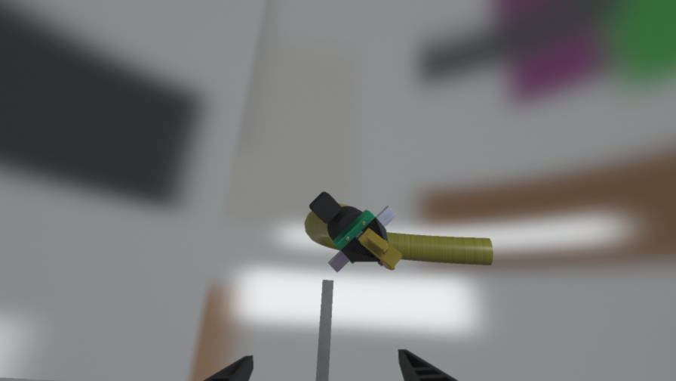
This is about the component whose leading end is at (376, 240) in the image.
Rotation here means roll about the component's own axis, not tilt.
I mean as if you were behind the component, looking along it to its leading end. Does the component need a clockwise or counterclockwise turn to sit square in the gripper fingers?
counterclockwise
